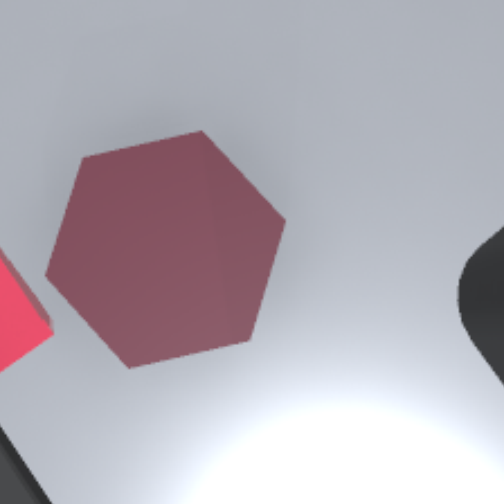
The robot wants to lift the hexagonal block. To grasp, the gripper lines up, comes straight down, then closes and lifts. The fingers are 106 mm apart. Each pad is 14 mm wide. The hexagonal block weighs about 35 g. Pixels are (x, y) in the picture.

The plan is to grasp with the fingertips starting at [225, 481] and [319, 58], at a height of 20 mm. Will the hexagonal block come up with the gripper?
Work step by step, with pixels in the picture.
Way in: clear.
Between the pads: nothing. They close 5 mm short of it.
Answer: No
